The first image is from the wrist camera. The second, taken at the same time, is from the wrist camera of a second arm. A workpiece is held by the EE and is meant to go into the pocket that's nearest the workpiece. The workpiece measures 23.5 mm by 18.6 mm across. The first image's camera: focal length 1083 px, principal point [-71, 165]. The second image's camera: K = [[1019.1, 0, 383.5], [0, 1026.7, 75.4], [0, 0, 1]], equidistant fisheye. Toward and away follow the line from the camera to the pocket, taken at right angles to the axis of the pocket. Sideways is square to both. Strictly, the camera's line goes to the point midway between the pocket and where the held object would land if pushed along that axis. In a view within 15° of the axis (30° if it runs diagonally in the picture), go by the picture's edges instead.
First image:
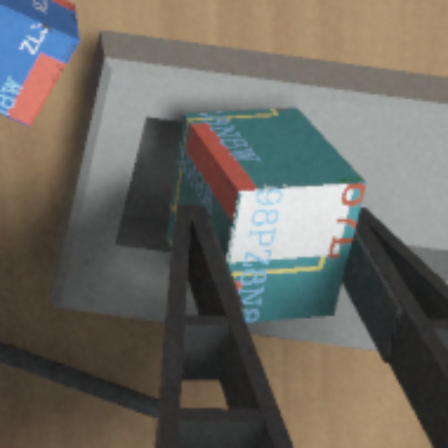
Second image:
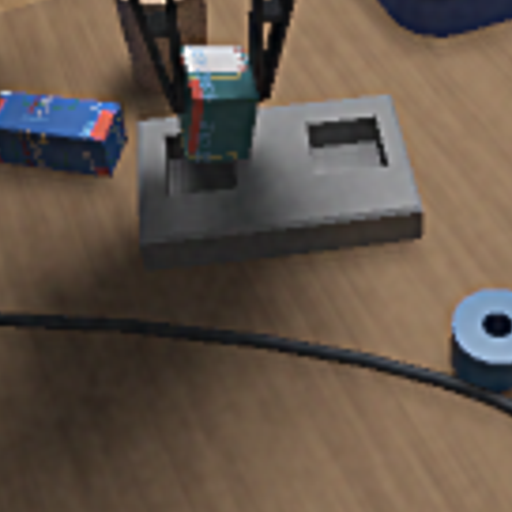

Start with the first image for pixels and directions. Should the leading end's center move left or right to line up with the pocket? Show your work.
Leading end at [229, 173], pocket at [190, 191]
Gap along the axis ≈ 4.1 mm
Pushed straight in, it lands at [225, 161]
Its miss has a component of 41.9 px right
Scale that way ≈ 6.13 px/mm
Offset = 41.9 / 6.13 = 6.8 mm
Final answer: Left
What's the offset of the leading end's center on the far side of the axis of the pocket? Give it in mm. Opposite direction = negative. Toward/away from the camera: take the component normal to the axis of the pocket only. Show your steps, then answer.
The first image: leading end at [229, 173], pocket at [190, 191]
The second image: leading end at [211, 134], pocket at [199, 160]
Let g be the gap along the axis, d the offset away from the first image's camera, and s the offset to the right in the first image
s ≈ 6.8 mm
In the first image it looks -1.3 mm out along the axis: 0.53 g + 0.85 d - 0.03 s = -1.3
In the second image it looks 7.3 mm out along the axis: 0.72 g - 0.64 d + 0.29 s = 7.3
Solving: g = 4.0 mm, d = -3.8 mm
Final answer: -3.8
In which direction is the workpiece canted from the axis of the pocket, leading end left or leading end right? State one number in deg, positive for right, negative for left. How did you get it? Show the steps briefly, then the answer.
Leading end at [229, 173]
20 mm back along its center line: [279, 242]
If it were straight, that would be at [252, 242]
The difference has a component of 25.7 px right
At about 7.05 px/mm, that's 25.7 / 7.05 = 3.6 mm
Its back end leans asin(3.6 / 20) = 10° that way, so its leading end points left
Final answer: -10
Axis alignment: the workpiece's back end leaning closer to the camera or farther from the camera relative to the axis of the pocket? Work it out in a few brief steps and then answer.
Leading end at [229, 173]
20 mm back along its center line: [279, 242]
If it were straight, that would be at [252, 242]
The difference has a component of 9.3 px farther from the camera
At about 5.59 px/mm, that's 9.3 / 5.59 = 1.7 mm
Its back end leans asin(1.7 / 20) = 5° that way, so its leading end points closer to the camera
Final answer: Farther
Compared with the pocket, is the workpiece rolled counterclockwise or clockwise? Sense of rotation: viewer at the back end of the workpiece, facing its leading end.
Counterclockwise
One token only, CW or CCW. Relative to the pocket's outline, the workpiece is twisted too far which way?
CCW
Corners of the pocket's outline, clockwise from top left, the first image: [146, 116], [271, 133], [231, 261], [114, 245]
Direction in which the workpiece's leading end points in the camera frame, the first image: [-0.13, -0.50, 0.85]
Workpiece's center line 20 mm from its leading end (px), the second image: [218, 81]
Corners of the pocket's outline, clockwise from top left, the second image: [164, 135], [231, 127], [237, 188], [166, 195]
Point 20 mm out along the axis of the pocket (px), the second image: [192, 110]
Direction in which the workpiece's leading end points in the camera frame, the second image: [-0.21, 0.78, 0.59]
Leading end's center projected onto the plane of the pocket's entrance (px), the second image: [212, 144]
